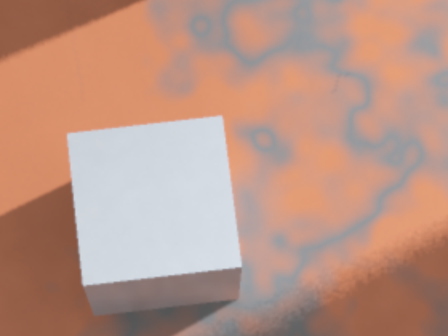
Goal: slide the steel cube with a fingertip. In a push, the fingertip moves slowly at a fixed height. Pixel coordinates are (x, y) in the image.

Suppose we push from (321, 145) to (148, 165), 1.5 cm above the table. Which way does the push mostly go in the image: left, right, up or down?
left

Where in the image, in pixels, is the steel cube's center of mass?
(156, 219)

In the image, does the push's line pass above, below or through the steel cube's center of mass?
Above it

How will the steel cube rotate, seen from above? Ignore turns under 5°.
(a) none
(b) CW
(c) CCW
c
